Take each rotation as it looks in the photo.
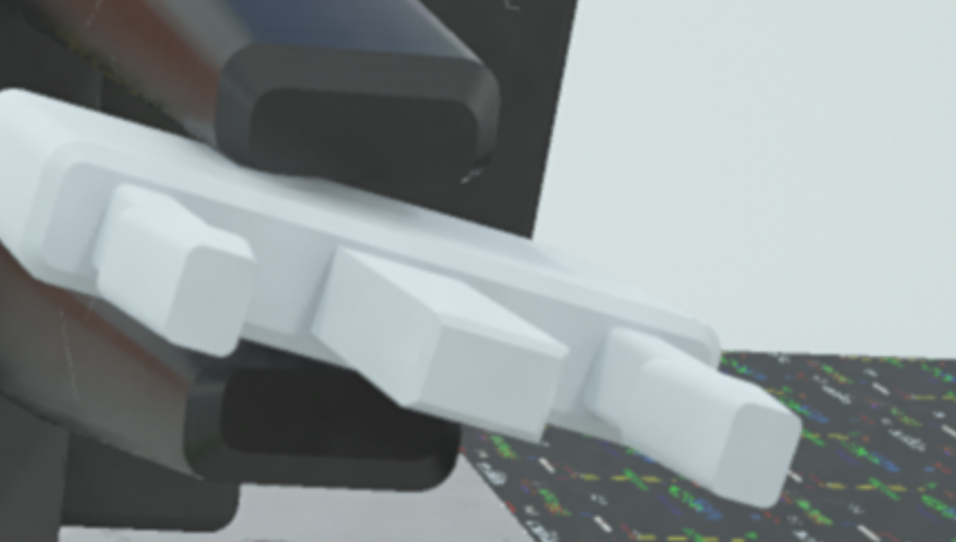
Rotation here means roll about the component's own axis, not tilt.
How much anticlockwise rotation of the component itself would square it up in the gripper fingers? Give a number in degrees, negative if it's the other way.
12
